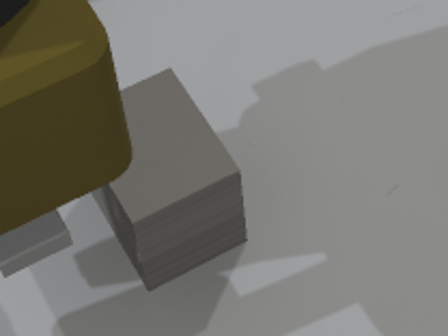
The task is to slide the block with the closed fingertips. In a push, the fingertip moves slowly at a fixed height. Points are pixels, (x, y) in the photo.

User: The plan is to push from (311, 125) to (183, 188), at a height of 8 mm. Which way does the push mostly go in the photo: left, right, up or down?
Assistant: left

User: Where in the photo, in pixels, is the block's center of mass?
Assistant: (159, 179)

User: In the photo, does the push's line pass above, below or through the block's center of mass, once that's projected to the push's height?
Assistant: Through it

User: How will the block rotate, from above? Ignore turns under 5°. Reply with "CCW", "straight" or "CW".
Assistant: straight
